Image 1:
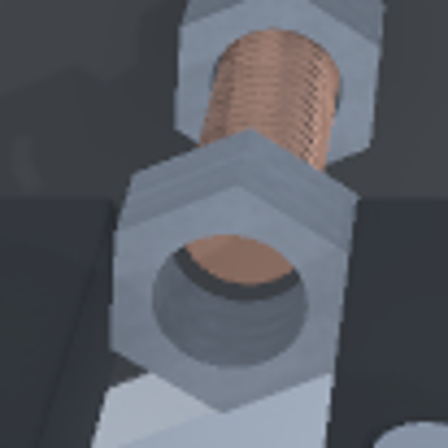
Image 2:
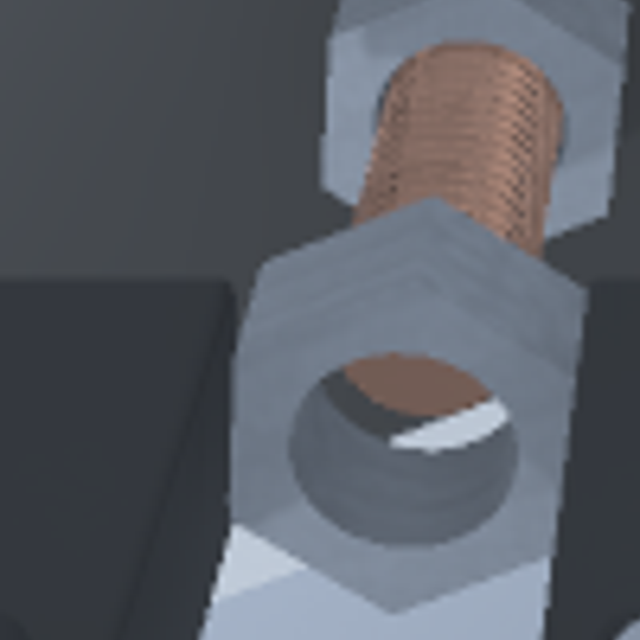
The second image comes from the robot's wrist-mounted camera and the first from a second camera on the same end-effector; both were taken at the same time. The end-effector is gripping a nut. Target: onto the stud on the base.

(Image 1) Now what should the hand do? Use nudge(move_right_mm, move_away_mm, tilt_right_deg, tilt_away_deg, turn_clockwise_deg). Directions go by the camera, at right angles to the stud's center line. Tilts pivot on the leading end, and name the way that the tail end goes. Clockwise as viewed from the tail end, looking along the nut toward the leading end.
nudge(0.1, 0.2, 0, 0, 0)
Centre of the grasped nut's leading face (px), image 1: (243, 238)
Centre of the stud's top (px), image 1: (246, 229)
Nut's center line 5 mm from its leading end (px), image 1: (233, 284)
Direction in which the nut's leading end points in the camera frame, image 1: [0.00, -0.41, 0.91]
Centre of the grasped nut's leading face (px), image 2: (423, 356)
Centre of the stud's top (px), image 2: (426, 336)
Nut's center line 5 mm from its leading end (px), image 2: (408, 426)
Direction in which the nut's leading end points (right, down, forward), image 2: [0.00, -0.41, 0.91]
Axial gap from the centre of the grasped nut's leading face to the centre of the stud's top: 0.001 m
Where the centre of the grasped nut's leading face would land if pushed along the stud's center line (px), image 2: (426, 340)
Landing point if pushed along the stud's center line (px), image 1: (245, 227)

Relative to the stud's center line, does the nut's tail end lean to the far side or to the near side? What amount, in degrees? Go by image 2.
0.0°
